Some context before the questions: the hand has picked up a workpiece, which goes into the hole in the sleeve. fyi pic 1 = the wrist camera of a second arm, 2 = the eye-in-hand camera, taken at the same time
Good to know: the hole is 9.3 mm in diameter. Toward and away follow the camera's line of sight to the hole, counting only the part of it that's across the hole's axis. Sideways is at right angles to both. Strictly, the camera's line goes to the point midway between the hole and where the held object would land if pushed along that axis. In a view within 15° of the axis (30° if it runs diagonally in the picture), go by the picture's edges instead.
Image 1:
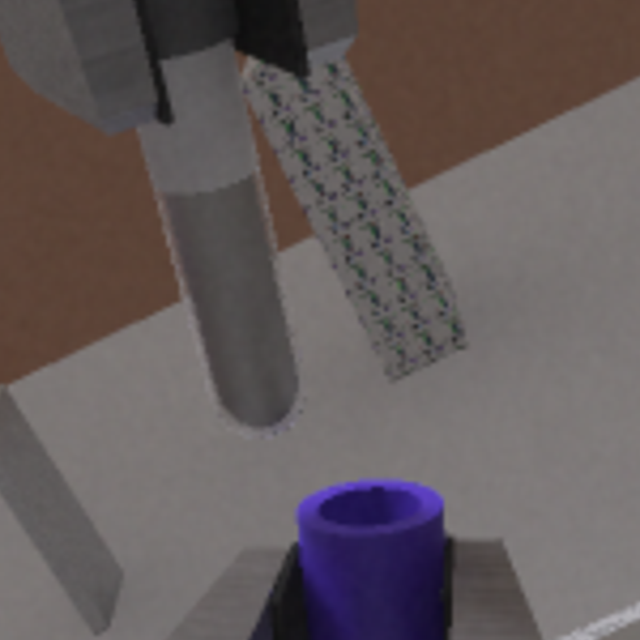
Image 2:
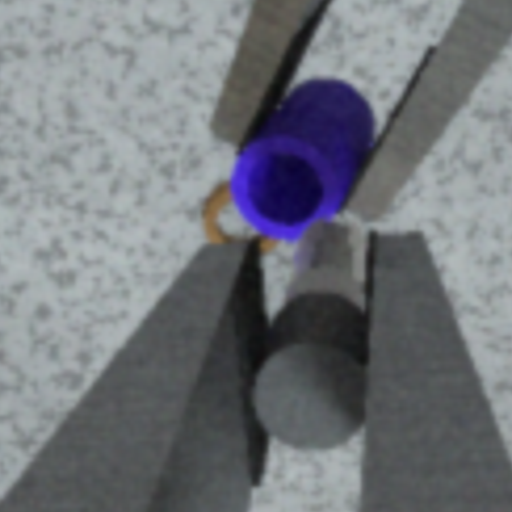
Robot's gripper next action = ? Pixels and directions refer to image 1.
Tilt the workpiece's rear end 6° to the right and 10° further from the camera, pivoting on its leading end. Shift the workpiece 8.2 mm to the right. Then guide it straight in.
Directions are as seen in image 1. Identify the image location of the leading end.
[268, 430]
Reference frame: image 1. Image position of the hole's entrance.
[370, 506]
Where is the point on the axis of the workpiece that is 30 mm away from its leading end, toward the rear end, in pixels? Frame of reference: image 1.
[183, 81]
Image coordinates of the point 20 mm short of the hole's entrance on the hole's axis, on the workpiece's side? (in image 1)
[352, 282]
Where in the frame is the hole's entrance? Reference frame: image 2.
[284, 189]
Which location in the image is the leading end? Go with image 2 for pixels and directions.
[334, 242]
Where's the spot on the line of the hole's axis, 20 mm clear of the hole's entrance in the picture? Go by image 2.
[239, 256]
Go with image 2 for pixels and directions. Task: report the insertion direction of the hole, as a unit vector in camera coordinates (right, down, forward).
[0.17, -0.45, 0.88]
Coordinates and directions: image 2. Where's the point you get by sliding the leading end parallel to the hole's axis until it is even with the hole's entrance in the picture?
[348, 216]
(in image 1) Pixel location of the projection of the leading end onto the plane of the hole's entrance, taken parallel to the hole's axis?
[277, 514]
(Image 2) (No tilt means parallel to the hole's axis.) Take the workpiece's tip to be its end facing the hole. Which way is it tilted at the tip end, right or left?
left
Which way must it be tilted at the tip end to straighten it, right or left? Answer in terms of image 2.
right
